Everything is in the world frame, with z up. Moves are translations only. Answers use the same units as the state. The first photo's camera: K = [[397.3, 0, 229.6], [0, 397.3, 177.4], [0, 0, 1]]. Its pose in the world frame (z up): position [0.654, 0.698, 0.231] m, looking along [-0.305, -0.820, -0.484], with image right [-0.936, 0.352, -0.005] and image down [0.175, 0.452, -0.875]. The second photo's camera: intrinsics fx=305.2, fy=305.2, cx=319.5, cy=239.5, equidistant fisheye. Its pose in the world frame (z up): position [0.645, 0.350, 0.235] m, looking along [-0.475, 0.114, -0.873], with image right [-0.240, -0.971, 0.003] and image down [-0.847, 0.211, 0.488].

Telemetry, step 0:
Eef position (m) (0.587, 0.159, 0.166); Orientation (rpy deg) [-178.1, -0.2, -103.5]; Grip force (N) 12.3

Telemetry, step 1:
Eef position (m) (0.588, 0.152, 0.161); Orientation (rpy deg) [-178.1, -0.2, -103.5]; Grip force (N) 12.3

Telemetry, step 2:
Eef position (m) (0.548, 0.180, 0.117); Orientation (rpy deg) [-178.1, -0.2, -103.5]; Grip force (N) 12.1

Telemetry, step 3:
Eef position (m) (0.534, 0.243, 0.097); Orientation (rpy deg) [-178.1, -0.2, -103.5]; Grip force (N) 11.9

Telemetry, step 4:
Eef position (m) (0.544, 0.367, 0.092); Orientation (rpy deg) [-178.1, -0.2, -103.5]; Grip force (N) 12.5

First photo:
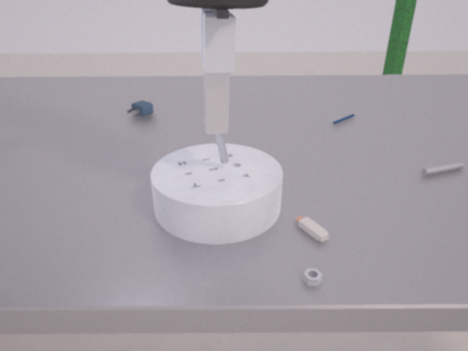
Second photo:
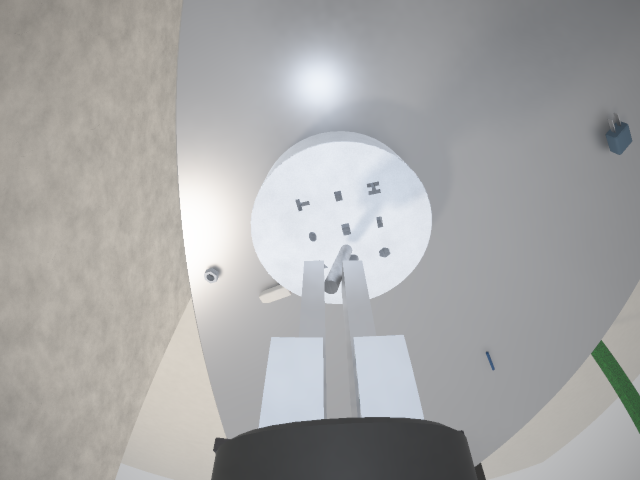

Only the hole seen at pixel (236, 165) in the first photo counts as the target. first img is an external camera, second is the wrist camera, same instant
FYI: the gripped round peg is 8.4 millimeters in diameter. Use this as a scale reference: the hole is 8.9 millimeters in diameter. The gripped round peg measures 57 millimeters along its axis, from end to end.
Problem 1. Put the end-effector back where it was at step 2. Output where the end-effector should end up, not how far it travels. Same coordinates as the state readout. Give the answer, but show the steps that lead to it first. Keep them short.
Now at (0.544, 0.367, 0.092)
Move by (0.004, -0.187, 0.025)
x: 0.544 + 0.004 = 0.548
y: 0.367 - 0.187 = 0.180
z: 0.092 + 0.025 = 0.117
=> (0.548, 0.180, 0.117)

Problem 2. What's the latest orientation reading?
[-178.1, -0.2, -103.5]
